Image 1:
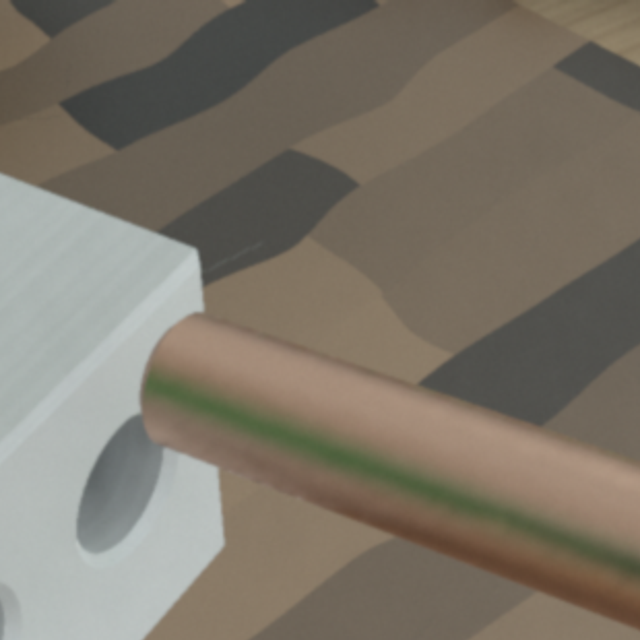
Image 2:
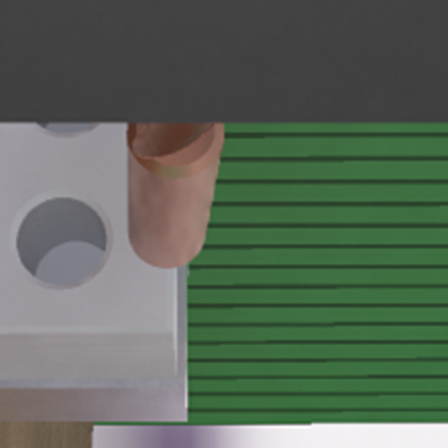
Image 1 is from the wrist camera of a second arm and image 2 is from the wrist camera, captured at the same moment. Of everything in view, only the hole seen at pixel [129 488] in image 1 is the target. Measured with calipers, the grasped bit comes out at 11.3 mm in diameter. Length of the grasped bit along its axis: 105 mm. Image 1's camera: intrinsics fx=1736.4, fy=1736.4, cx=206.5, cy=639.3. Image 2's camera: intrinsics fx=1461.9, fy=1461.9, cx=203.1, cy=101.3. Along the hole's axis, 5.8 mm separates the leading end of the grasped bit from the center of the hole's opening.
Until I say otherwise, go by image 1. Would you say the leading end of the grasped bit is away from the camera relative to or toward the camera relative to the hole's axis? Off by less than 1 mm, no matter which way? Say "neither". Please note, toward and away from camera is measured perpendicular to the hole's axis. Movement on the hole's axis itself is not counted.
Toward

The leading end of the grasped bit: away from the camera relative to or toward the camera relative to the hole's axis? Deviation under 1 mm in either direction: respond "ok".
Toward

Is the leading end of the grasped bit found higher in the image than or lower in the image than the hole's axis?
Higher

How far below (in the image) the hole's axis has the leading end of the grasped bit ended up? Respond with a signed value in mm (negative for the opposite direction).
-10.3

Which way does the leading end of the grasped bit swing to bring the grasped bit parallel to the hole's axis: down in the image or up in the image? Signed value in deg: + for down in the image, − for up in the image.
-2

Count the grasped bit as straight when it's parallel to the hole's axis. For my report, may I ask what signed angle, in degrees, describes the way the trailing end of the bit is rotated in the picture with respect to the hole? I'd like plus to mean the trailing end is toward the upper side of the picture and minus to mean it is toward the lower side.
+2°

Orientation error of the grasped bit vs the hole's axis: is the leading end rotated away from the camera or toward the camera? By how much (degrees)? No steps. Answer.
Away, 1°
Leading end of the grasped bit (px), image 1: (171, 375)
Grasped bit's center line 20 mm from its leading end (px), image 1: (386, 453)
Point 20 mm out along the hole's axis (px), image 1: (319, 576)
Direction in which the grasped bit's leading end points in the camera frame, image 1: [-0.83, -0.36, 0.42]
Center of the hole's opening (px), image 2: (60, 238)
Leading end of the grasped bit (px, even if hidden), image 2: (166, 232)
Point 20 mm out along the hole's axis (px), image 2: (47, 199)
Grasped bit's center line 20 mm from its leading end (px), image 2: (169, 194)
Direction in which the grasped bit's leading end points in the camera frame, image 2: [-0.05, 0.34, 0.94]
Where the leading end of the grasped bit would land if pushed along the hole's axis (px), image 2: (167, 242)
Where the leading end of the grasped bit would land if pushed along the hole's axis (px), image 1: (114, 351)
